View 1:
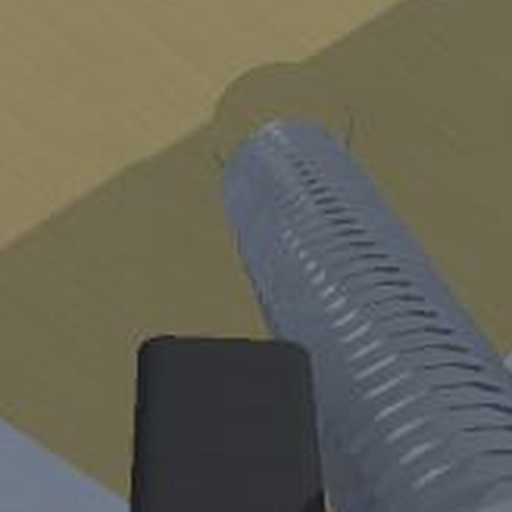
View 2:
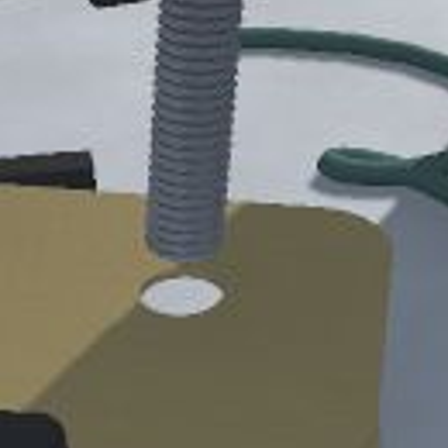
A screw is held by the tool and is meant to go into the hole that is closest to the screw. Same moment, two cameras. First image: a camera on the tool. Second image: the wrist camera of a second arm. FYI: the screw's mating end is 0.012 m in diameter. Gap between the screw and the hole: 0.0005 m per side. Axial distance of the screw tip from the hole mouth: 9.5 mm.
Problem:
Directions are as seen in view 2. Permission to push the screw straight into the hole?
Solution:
Not yet. Swing the screw's back end 5.3 degrees to the left and 2.1 degrees nearer to the camera, pivoting on its tip. Shift the screw 0.6 mm to the left and 1.7 mm further from the camera. Then push it straight in.

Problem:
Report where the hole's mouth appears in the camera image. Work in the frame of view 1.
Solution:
(281, 130)

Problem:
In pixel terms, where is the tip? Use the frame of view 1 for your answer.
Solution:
(287, 184)

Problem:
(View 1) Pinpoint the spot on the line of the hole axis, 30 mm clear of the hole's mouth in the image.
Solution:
(318, 265)

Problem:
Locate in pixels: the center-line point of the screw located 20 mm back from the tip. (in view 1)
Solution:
(342, 287)

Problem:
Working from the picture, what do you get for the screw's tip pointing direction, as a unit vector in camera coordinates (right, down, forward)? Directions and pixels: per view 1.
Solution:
[-0.08, -0.32, 0.95]

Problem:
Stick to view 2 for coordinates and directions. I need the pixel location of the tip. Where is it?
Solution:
(183, 244)

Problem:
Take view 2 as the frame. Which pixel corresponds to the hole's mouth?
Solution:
(181, 291)

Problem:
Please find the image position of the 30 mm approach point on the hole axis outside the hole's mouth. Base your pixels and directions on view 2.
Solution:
(175, 118)

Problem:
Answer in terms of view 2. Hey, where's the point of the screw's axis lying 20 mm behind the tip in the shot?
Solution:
(192, 124)

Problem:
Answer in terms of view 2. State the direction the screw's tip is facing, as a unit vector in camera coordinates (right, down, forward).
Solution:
[-0.13, 0.88, 0.45]

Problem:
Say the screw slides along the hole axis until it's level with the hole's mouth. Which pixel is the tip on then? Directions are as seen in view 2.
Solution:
(185, 296)

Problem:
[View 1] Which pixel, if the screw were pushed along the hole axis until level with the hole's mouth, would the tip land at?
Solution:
(278, 148)
